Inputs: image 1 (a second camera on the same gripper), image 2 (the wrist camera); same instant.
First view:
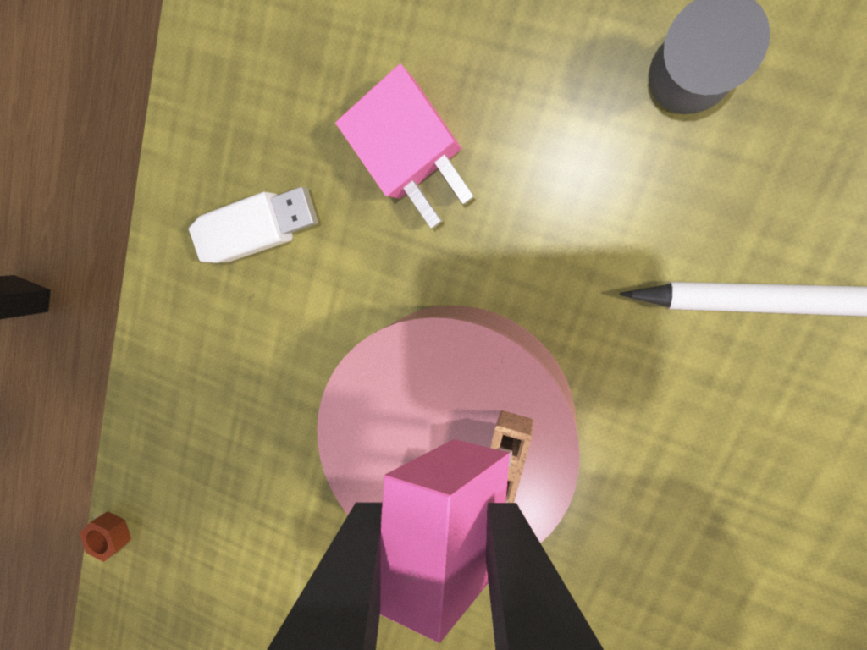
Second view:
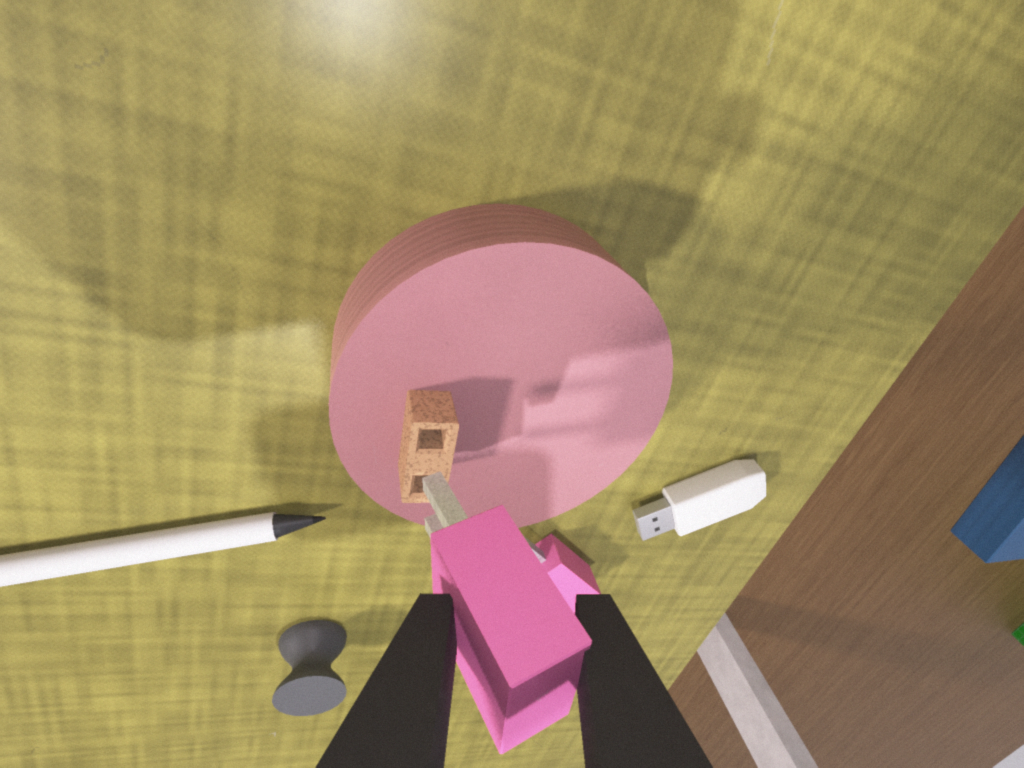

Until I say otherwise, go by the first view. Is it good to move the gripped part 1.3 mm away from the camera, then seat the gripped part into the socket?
Not yet. Swing the gripped part's back end 17° right and 5° away from the camera, pivoting on its leading end. Turn it 10° clockwise, as seen from its back end. Then make that move, and guide it straight in.
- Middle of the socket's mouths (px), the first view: (504, 467)
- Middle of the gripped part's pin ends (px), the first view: (502, 480)
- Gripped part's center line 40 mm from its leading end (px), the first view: (414, 554)
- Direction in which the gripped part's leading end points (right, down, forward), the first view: [0.50, -0.04, 0.87]
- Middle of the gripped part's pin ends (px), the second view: (432, 501)
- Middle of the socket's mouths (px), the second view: (429, 464)
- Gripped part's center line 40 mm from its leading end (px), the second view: (539, 695)
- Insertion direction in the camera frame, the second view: [-0.22, -0.55, 0.81]
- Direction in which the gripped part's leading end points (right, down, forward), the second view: [-0.49, -0.59, 0.65]
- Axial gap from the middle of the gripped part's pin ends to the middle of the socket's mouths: 9.1 mm
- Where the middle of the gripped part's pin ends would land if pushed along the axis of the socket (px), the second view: (427, 469)
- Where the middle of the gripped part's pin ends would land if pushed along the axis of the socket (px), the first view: (506, 463)
